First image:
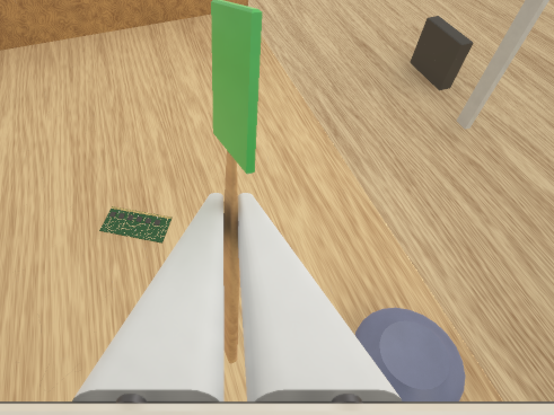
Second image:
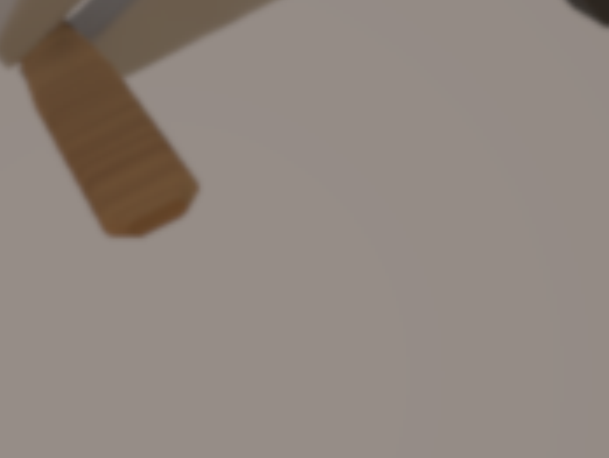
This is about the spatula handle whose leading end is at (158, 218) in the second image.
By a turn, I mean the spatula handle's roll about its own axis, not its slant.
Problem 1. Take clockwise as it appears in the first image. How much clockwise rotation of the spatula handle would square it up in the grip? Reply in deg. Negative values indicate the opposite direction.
+18
